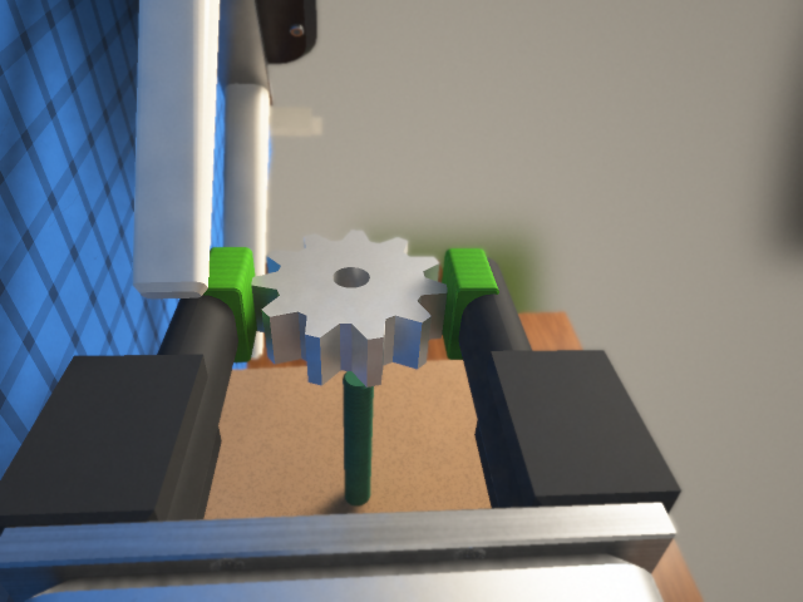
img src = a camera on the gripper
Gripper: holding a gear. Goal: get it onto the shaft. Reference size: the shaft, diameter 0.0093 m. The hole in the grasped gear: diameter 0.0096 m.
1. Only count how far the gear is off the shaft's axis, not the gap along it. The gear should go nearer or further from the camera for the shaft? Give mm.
Nearer, 0.9 mm.
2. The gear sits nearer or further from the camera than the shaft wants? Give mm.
Further, 0.9 mm.
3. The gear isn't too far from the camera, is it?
Yes, it is.
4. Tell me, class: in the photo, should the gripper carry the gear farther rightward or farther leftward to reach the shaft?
It should carry it farther rightward.
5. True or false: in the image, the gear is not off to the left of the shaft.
False
